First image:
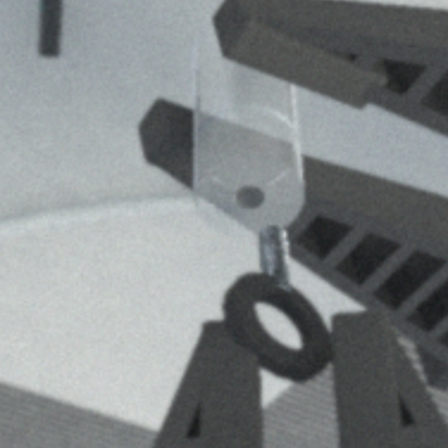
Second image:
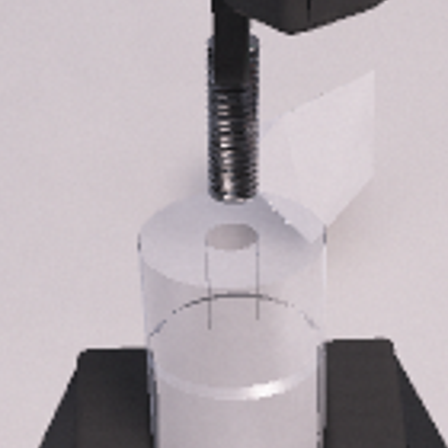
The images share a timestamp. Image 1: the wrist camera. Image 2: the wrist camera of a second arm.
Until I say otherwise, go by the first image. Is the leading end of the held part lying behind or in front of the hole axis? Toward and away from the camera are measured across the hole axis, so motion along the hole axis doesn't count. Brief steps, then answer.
The first image: leading end at x=272, y=234, hole at x=249, y=197
The second image: leading end at x=233, y=192, hole at x=231, y=236
Let g be the gap along the axis, d the offset away from the first image's camera, and s the offset to the right in the first image
s ≈ 2.9 mm
In the first image it looks 5.2 mm out along the axis: 0.66 g + 0.75 d - 0.01 s = 5.2
In the second image it looks 3.4 mm out along the axis: 0.86 g - 0.3 d - 0.42 s = 3.4
Solving: g = 6.0 mm, d = 1.7 mm
Answer: Behind
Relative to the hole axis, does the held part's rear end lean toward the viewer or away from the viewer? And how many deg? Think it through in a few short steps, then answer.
If it were straight, the held part would be seen about 43° from end-on
It's seen about 41° from end-on
Its rear end leans 43 - 41 = 2° toward the viewer, so its leading end points away from the viewer
Answer: Toward, 2°
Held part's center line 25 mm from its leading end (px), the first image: x=282, y=366
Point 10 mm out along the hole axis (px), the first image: x=252, y=246
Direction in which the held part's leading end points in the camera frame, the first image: [-0.04, -0.75, 0.66]
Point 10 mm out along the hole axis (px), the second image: x=227, y=126
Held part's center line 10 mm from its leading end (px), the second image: x=233, y=72
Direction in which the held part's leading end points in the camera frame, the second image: [0.01, 0.79, 0.61]
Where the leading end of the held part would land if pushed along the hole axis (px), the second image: x=235, y=258
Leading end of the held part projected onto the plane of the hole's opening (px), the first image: x=270, y=205
